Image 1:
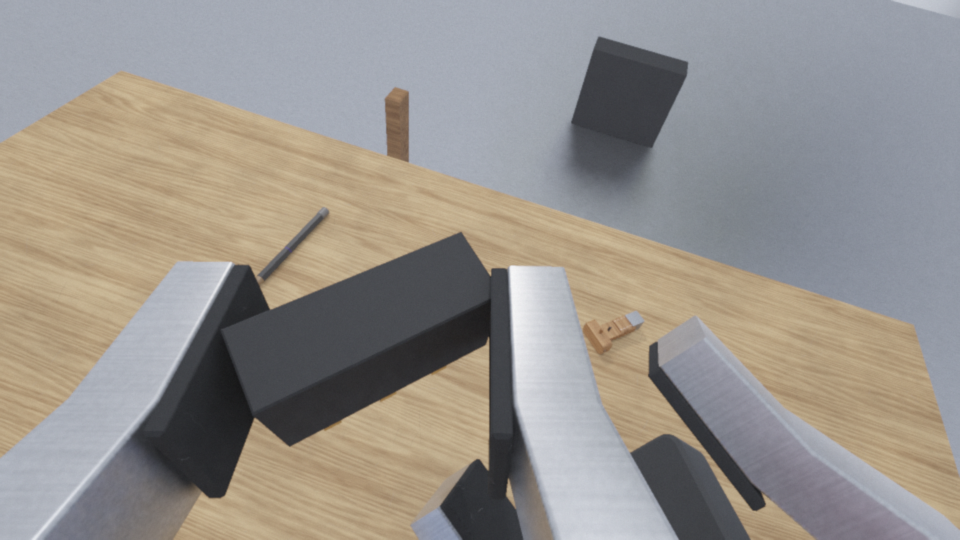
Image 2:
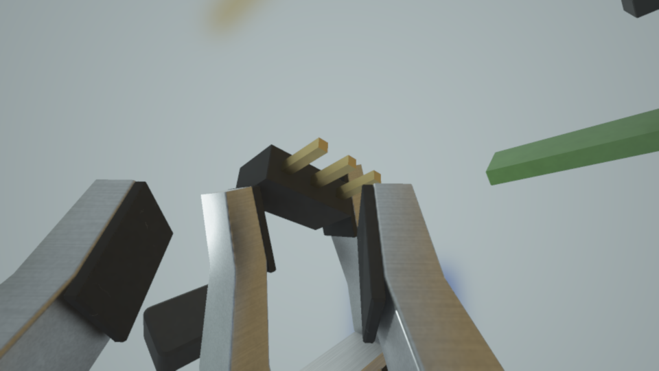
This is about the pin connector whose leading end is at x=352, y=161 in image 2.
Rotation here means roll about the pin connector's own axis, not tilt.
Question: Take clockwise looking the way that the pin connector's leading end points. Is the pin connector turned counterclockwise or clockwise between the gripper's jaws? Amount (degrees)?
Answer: Counterclockwise, 31 degrees
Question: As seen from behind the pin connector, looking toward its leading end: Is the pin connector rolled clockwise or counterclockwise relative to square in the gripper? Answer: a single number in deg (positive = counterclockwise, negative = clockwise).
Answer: 31
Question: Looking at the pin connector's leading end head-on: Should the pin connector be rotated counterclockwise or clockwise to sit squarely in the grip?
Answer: Counterclockwise
